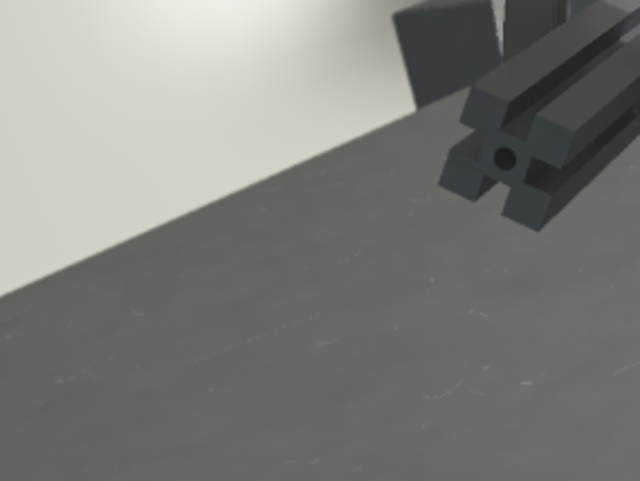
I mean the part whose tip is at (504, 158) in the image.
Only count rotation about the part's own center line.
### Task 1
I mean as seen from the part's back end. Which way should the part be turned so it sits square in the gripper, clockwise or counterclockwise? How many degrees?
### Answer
21.7 degrees clockwise
